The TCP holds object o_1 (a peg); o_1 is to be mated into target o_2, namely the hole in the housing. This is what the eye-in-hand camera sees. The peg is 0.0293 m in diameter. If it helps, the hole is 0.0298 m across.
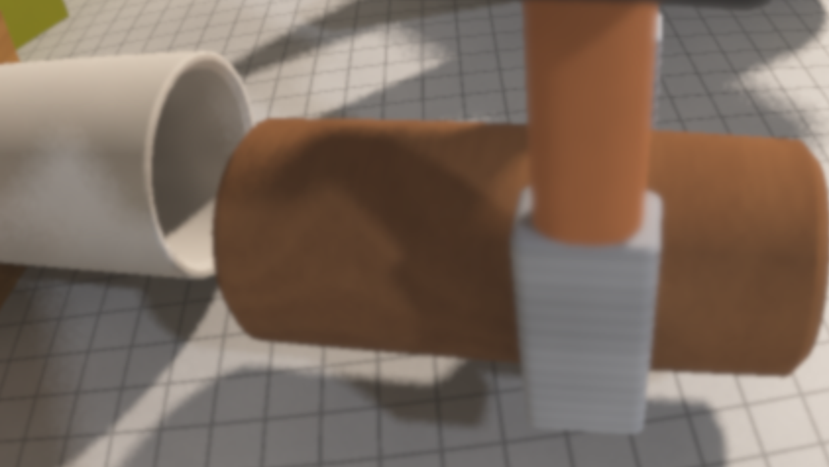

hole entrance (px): (208, 165)
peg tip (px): (258, 229)
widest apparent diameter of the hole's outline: 195 px
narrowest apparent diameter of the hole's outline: 96 px
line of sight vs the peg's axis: 63.4°
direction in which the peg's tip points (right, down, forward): [-1.00, -0.06, 0.02]
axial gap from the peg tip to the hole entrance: 15 mm
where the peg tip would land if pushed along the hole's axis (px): (164, 224)
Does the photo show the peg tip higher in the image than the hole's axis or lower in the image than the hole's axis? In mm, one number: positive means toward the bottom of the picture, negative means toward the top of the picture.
9
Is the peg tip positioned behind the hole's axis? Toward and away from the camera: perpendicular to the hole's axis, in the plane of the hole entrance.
no
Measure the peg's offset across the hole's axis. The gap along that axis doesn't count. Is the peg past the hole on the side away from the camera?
No
